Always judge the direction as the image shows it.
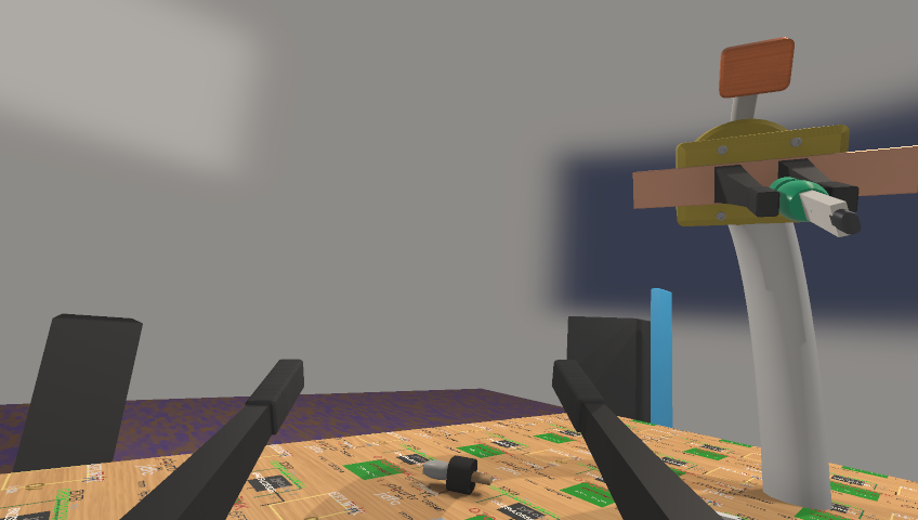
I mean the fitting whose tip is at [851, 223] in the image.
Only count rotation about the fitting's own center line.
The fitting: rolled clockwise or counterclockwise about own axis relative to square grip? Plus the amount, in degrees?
counterclockwise, 15°
